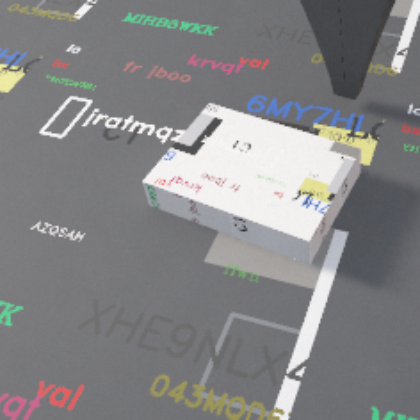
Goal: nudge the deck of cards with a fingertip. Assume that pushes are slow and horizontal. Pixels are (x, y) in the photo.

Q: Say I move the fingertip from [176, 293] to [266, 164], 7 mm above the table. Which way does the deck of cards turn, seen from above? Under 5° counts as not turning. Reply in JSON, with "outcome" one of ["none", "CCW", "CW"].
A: {"outcome": "none"}
